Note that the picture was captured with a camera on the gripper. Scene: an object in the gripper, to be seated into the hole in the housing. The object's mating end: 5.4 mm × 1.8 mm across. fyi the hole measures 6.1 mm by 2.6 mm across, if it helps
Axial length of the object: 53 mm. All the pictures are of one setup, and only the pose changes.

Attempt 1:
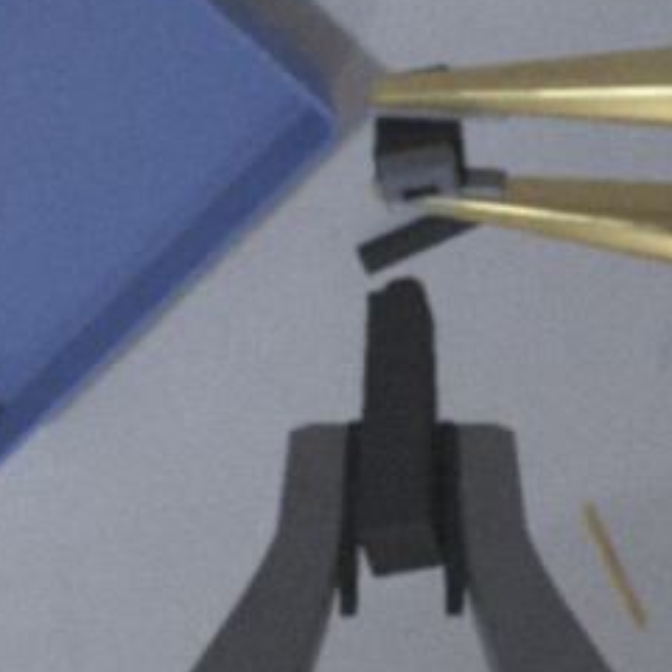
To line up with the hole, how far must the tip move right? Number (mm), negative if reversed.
+3.4

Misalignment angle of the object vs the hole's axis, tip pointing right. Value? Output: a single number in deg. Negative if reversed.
0
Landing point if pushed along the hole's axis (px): [401, 196]

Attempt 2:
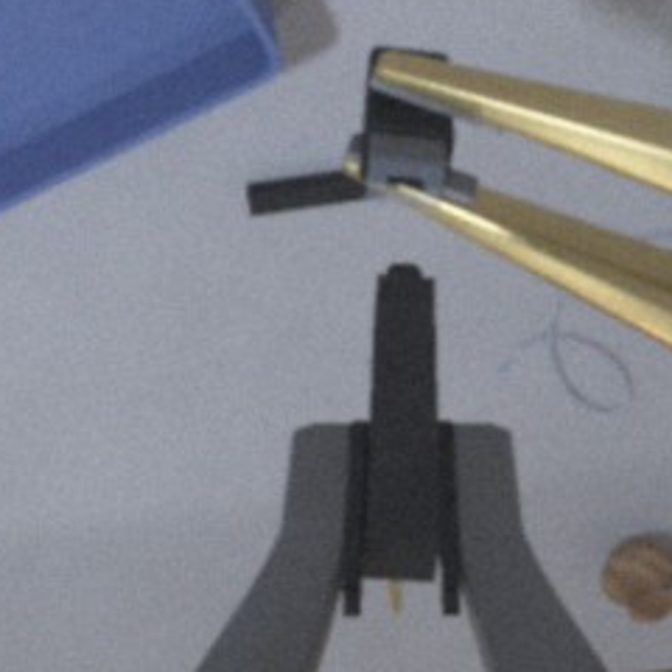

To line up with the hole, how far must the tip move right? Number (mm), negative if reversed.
+0.2

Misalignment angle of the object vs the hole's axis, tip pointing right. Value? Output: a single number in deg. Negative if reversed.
0
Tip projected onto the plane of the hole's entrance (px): [405, 191]

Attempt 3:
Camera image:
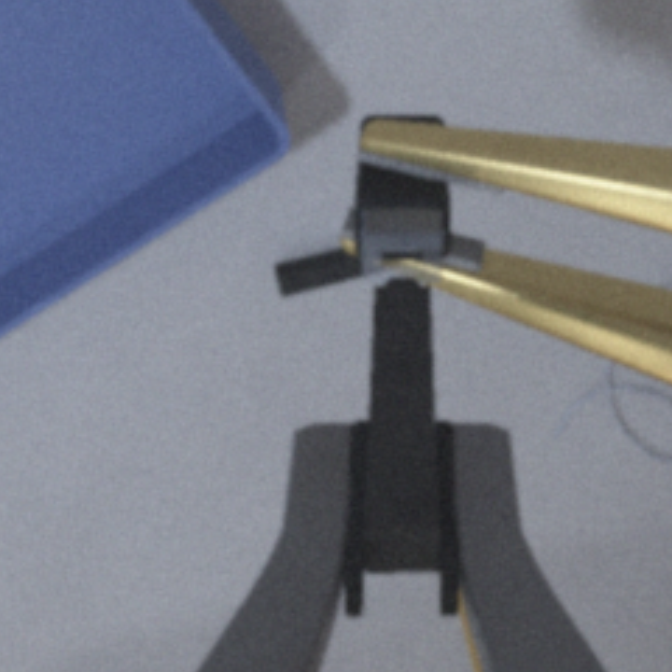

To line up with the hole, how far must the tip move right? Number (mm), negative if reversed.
0.0

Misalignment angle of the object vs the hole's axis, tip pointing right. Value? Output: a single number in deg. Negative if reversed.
0
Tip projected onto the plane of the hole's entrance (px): [402, 259]

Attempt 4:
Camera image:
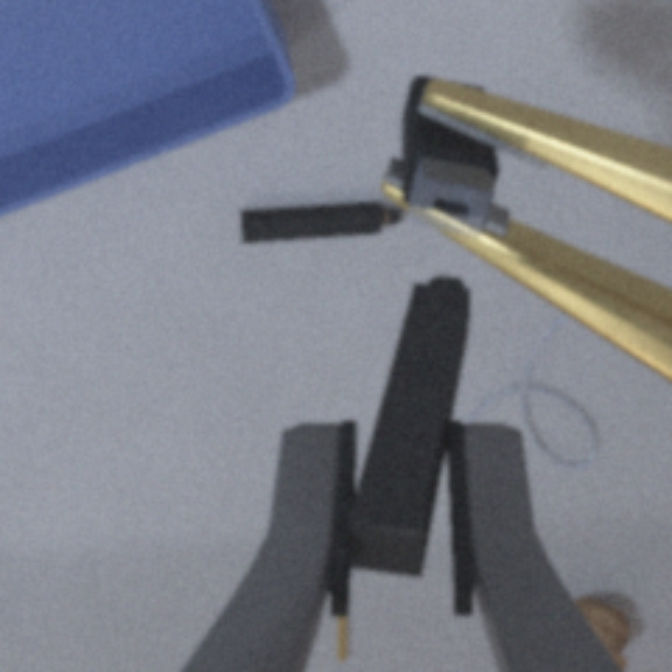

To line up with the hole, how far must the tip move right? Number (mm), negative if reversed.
+1.4

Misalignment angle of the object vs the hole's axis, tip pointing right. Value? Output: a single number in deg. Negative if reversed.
+10
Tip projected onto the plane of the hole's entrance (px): [443, 207]

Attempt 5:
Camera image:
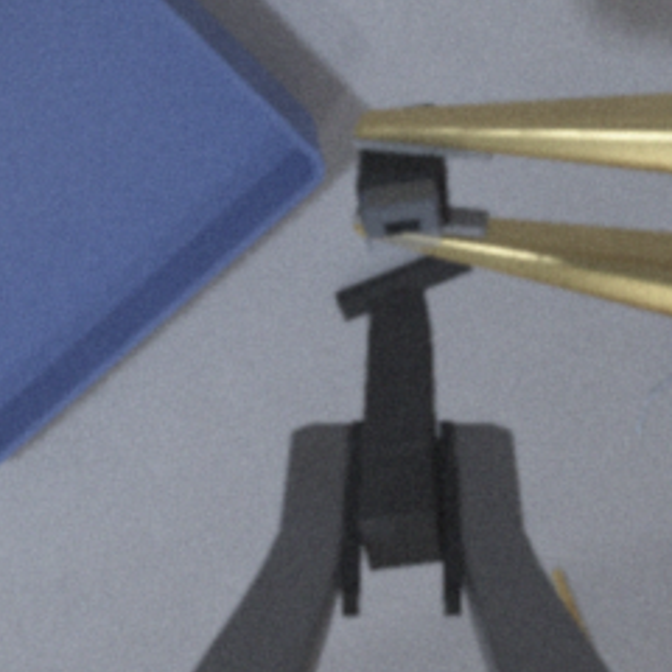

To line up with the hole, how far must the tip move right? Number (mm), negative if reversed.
0.0

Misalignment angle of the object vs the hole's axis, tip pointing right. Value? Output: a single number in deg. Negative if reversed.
-1
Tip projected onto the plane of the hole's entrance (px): [402, 226]

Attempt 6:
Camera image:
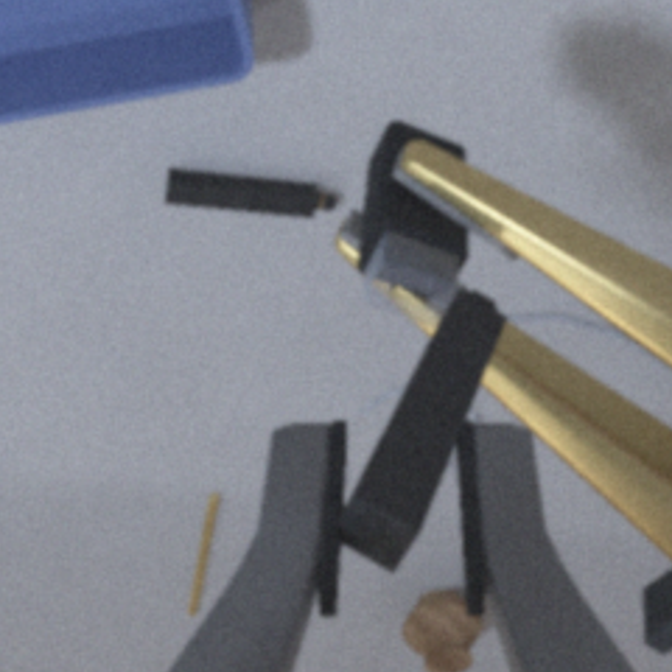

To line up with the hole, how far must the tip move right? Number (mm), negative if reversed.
-10.9

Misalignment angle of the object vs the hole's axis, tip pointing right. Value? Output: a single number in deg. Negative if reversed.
+15
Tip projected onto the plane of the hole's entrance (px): [482, 294]
